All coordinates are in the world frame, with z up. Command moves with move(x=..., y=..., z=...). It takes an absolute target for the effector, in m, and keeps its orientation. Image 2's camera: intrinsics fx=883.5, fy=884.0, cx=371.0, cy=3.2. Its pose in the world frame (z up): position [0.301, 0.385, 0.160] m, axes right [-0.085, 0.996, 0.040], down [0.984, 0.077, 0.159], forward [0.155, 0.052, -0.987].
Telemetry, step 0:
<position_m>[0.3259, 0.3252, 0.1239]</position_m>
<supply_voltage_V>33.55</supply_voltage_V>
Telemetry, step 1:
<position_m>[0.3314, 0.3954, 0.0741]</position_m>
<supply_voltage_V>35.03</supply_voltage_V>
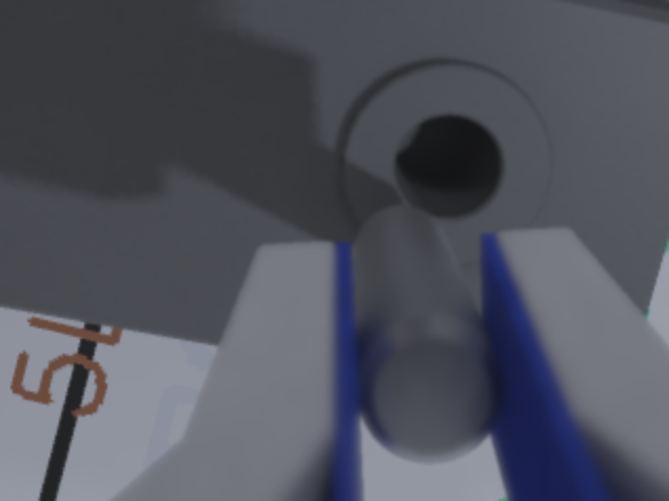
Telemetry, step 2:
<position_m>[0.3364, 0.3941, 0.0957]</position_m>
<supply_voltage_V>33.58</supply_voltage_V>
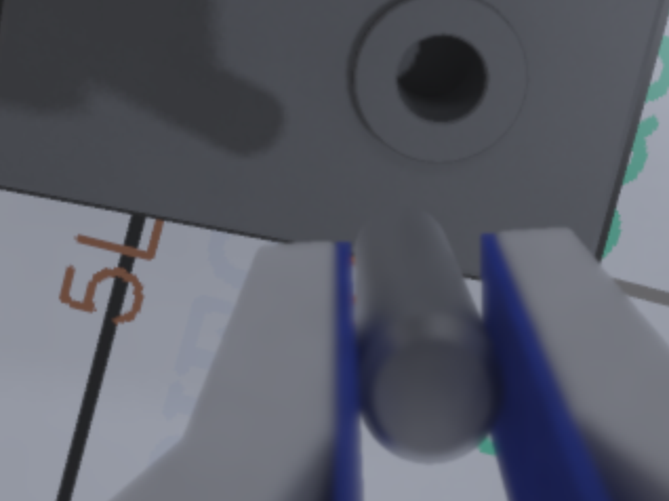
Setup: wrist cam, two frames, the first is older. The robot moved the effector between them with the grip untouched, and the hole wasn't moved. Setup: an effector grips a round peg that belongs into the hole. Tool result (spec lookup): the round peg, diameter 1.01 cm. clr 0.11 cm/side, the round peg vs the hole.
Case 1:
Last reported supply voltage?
33.58 V

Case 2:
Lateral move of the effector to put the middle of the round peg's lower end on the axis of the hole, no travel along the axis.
move(x=0.3238, y=0.4006, z=0.0957)

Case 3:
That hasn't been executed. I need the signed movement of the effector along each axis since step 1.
[0.0050, -0.0013, 0.0216]

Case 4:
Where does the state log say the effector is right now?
[0.3364, 0.3941, 0.0957]
